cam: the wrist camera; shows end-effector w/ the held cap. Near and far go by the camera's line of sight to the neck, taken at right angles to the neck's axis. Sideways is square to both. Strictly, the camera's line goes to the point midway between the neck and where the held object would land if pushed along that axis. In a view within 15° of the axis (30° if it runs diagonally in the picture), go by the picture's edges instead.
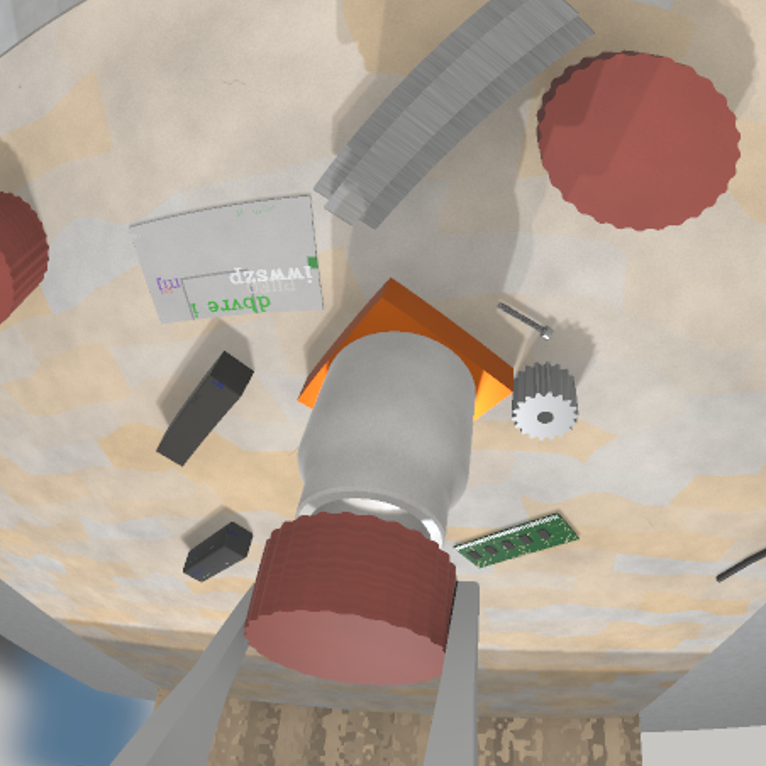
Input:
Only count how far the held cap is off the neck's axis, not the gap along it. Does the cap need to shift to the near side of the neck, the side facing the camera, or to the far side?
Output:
far
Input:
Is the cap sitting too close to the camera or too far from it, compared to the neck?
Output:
Too close
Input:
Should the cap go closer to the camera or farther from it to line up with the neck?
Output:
Farther
